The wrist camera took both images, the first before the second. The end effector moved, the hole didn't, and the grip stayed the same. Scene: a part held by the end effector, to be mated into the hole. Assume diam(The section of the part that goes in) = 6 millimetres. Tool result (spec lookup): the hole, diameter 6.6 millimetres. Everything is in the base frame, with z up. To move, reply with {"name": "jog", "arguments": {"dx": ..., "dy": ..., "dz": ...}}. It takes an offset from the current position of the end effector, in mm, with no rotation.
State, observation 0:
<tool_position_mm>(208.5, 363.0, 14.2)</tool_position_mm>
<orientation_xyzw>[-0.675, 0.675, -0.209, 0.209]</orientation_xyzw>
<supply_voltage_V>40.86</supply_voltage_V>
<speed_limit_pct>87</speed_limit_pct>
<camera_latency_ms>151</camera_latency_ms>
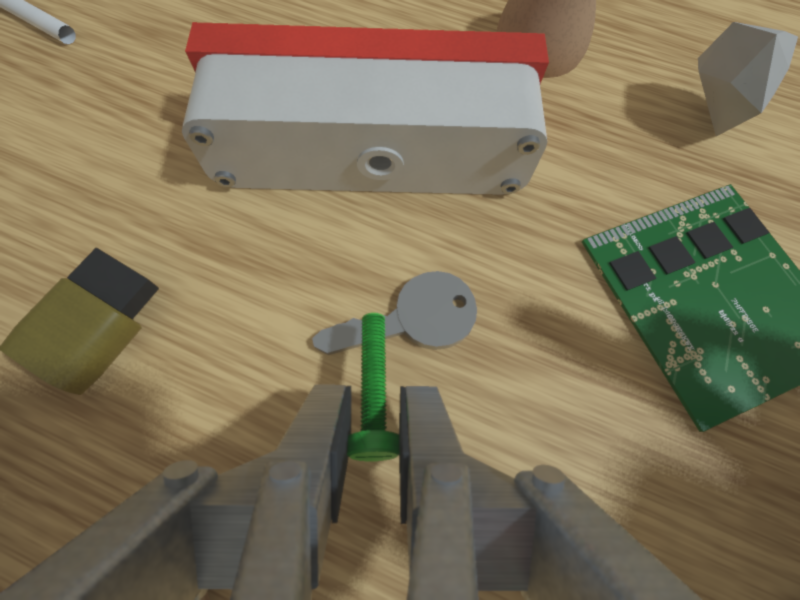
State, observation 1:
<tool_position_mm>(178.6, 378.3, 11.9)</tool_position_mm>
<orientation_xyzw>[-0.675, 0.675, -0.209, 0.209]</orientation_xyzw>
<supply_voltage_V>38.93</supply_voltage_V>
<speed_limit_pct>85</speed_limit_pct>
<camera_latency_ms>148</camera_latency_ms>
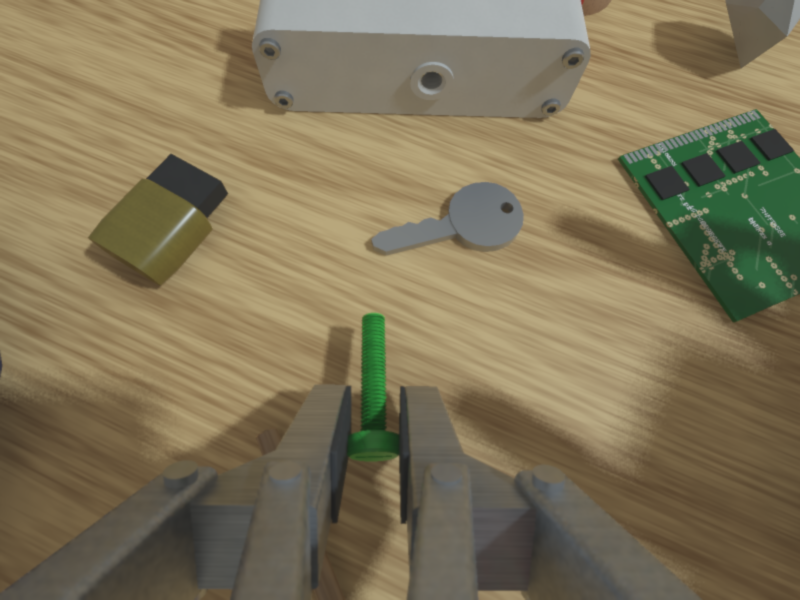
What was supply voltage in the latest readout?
38.93 V
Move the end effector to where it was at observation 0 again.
{"name": "jog", "arguments": {"dx": 29.9, "dy": -15.3, "dz": 2.3}}
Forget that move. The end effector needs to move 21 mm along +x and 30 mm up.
{"name": "jog", "arguments": {"dx": 21.0, "dy": 0.0, "dz": 30.0}}
